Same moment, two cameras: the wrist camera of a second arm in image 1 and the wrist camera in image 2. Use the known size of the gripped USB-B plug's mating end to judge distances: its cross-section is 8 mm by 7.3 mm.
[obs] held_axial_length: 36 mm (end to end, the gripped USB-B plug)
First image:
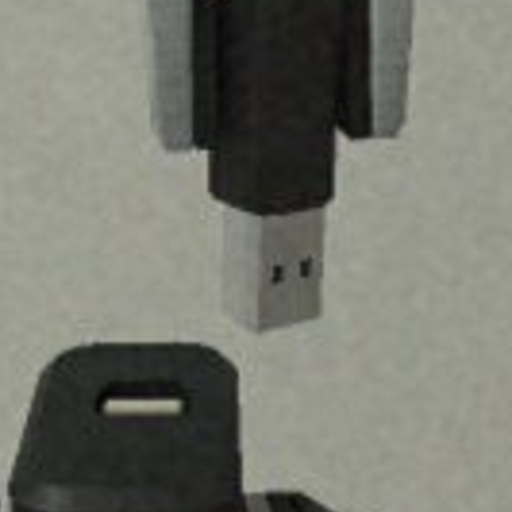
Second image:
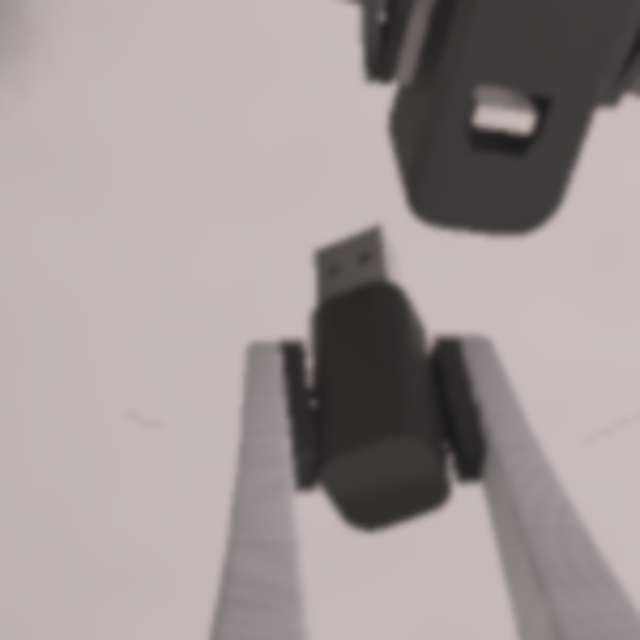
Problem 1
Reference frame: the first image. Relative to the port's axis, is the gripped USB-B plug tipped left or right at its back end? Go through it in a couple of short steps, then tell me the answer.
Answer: Tip at x=265, y=315
30 mm back along its center line: x=277, y=17
If it were straight, that would be at x=258, y=15
The difference has a component of 18.0 px right
At about 10.37 px/mm, that's 18.0 / 10.37 = 1.7 mm
Its back end leans asin(1.7 / 30) = 3° that way, so its tip points left
Answer: Right
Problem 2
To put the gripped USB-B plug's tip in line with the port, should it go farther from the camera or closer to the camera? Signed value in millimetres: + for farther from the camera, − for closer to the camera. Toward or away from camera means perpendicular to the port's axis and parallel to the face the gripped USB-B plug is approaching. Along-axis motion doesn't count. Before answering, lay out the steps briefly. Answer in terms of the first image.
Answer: The first image: tip at x=265, y=315, port at x=142, y=396
The second image: tip at x=360, y=260, port at x=506, y=123
Let g be the gap along the axis, d the offset away from the first image's camera, and s the offset to the right in the first image
s ≈ 11.6 mm
In the first image it looks 7.3 mm out along the axis: 0.93 g + 0.36 d - 0.01 s = 7.3
In the second image it looks -20.7 mm across the axis (right is positive): -0.58 d - 0.82 s = -20.7
Solving: g = 0.5 mm, d = 19.3 mm
Answer: -19.3
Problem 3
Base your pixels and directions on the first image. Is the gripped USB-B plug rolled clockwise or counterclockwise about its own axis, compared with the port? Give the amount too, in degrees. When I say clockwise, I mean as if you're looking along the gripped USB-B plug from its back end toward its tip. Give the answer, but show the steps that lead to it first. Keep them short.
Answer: Across its tip, its midline runs from x=233, y=323 to x=296, y=308
Matched to the port, that would run from x=225, y=314 to x=306, y=317
So it's rolled about 37° counterclockwise
Answer: 37° counterclockwise
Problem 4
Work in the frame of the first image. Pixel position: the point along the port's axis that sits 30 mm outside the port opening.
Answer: x=132, y=58
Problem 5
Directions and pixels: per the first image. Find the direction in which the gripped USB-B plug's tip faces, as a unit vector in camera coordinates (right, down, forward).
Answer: [-0.03, 0.99, 0.15]
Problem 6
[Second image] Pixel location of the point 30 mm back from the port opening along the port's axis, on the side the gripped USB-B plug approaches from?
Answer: x=576, y=294
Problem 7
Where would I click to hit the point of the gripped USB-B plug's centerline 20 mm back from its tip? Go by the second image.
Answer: x=372, y=372
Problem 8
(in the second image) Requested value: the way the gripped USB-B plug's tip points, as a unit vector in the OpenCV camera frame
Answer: [-0.08, -0.37, 0.93]
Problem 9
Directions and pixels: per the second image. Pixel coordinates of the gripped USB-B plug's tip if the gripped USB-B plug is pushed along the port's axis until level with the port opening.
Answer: x=359, y=258
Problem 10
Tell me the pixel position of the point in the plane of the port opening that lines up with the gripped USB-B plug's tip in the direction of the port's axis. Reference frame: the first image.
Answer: x=265, y=320
